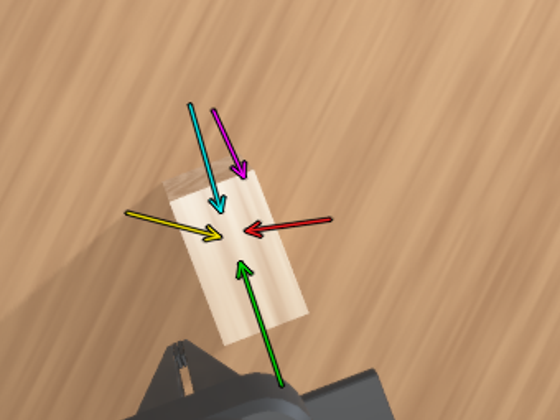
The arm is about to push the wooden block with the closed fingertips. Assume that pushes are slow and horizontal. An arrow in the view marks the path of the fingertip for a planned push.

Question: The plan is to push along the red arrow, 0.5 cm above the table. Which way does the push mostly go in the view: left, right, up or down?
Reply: left

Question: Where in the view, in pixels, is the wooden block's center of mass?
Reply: [231, 243]

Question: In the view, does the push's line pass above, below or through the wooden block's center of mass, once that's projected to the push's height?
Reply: Through it

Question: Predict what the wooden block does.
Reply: It slides along with almost no turn.
